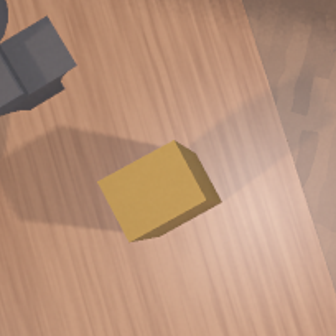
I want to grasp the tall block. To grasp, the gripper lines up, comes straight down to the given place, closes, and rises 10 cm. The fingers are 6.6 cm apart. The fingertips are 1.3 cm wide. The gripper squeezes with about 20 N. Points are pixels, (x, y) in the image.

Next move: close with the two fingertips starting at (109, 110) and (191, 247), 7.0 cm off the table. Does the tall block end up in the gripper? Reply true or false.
true
